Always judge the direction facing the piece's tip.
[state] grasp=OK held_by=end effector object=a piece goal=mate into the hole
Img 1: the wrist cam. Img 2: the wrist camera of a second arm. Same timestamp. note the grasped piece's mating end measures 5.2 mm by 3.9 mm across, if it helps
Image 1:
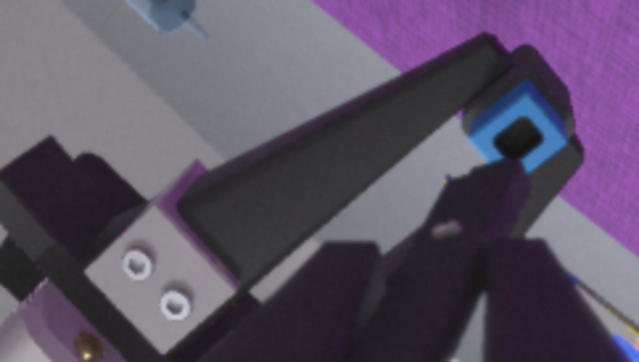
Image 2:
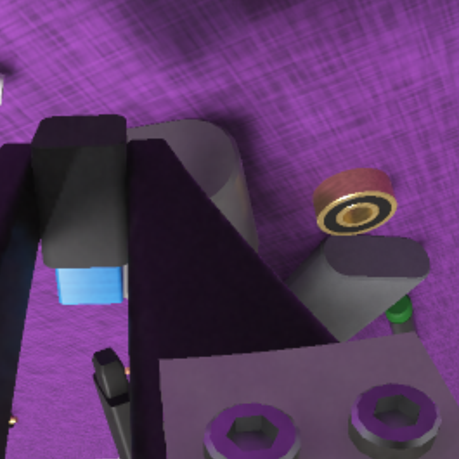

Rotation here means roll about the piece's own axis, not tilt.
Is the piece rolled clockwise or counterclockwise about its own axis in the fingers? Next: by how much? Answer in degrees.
clockwise, 17.8 degrees
